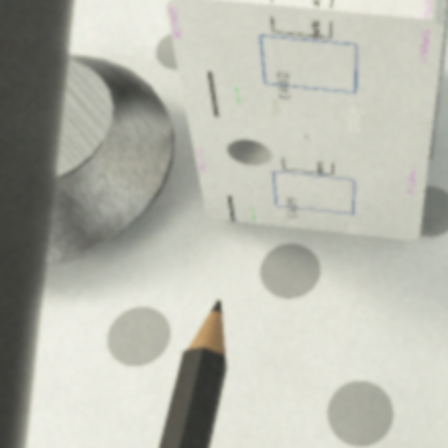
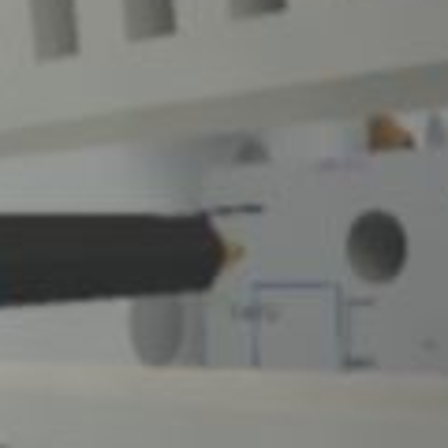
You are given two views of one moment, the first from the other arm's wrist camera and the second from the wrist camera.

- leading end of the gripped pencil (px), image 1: (219, 300)
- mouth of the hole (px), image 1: (249, 152)
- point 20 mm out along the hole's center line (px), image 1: (234, 222)
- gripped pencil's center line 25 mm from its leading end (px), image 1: (194, 405)
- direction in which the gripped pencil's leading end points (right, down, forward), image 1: [0.12, -0.71, 0.69]
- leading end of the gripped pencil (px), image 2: (240, 251)
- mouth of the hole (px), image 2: (376, 247)
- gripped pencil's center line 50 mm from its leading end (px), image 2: (30, 259)
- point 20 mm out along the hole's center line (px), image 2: (320, 249)
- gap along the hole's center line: 38.6 mm
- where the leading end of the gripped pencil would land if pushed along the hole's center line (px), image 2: (360, 246)
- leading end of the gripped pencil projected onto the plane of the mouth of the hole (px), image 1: (249, 159)

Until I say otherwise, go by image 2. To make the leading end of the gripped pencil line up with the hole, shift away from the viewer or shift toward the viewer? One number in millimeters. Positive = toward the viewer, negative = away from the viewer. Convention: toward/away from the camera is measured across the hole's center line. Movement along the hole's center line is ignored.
3.0

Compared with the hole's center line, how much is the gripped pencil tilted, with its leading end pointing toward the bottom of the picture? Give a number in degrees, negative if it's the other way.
0

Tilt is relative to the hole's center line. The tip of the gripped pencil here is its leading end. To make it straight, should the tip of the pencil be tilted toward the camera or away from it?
The tip should be tilted 4° toward the camera.

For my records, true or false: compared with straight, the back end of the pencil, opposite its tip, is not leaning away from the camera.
True
